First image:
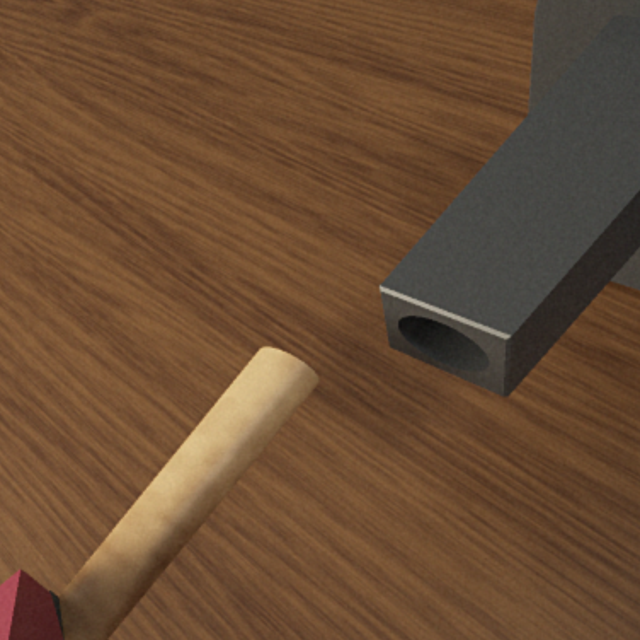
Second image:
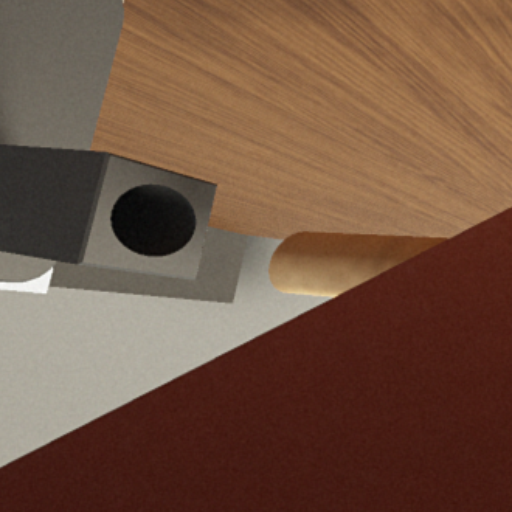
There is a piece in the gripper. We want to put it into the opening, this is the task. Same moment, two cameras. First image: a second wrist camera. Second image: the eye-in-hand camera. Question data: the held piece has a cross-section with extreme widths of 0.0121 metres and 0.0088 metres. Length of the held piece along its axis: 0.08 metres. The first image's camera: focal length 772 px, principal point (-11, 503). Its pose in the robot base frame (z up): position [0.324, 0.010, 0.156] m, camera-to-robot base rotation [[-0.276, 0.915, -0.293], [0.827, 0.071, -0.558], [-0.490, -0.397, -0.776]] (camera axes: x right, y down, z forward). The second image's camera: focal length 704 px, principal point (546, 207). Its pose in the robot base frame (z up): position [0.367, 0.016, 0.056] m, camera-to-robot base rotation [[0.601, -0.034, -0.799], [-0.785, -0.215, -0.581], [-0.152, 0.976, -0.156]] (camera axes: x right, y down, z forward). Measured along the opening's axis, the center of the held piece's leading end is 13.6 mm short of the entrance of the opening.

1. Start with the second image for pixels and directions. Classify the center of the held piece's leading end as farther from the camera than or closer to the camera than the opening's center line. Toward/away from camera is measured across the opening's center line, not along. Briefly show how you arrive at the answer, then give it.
The second image: tip at (298, 261), opening at (155, 220)
The first image: tip at (288, 366), opening at (441, 343)
Let g be the gap along the axis, d the offset away from the second image's camera, and s the offset downward in the second image
s ≈ 3.2 mm
In the second image it looks 19.7 mm out along the axis: 0.61 g + 0.79 d - 0.02 s = 19.7
In the first image it looks 13.7 mm out along the axis: 0.9 g + 0.19 d - 0.39 s = 13.7
Solving: g = 13.5 mm, d = 14.6 mm
Answer: Farther
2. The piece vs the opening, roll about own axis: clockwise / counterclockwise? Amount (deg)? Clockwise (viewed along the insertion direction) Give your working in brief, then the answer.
Across its tip, its midline runs from (292, 234) to (303, 288)
Matched to the opening, that would run from (302, 233) to (293, 290)
So it's rolled about 30° counterclockwise
Answer: Counterclockwise, 30°
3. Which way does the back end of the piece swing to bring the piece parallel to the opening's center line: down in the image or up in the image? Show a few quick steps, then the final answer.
Tip at (298, 261)
10 mm back along its center line: (351, 265)
If it were straight, that would be at (350, 269)
The difference has a component of 3.9 px up in the image
At about 6.87 px/mm, that's 3.9 / 6.87 = 0.6 mm
Its back end leans asin(0.6 / 10) = 3° that way, so its tip points down in the image
Answer: Down
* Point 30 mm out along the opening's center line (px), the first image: (299, 506)
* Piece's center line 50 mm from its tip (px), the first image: (77, 623)
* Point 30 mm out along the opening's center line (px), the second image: (321, 241)
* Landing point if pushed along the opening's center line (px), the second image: (232, 252)
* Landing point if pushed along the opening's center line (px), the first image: (348, 296)
